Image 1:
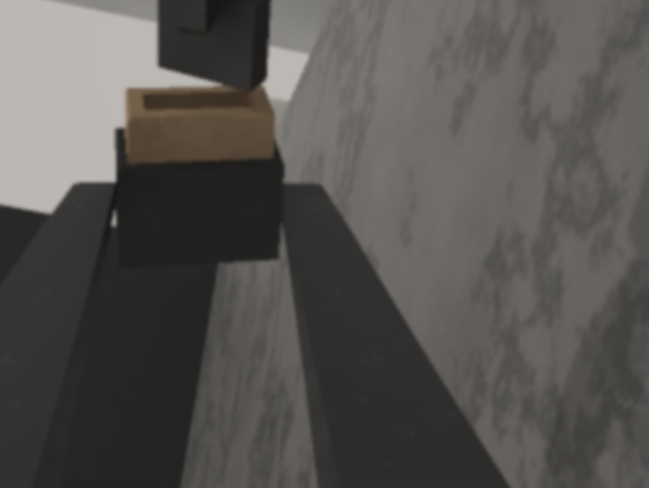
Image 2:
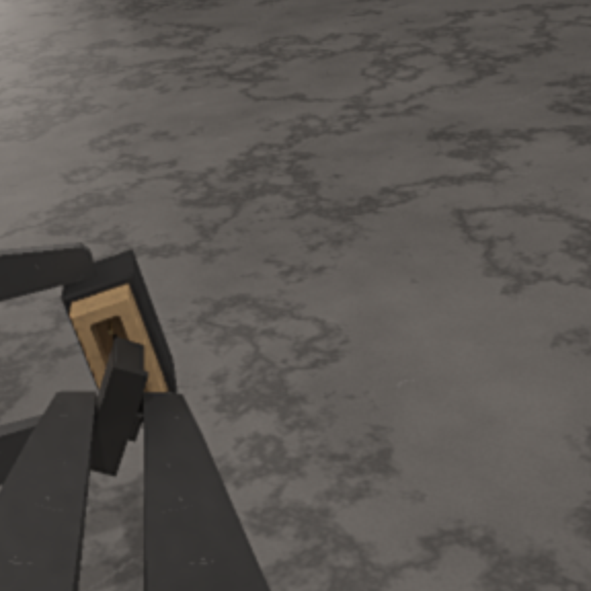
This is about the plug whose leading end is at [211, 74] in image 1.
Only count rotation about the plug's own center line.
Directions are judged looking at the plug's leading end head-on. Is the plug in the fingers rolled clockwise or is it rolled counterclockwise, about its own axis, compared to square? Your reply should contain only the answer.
Counterclockwise

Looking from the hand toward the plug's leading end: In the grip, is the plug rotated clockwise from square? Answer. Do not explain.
Yes

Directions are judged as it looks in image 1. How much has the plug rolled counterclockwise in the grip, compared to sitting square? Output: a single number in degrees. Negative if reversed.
-15

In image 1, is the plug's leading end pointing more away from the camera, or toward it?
Away
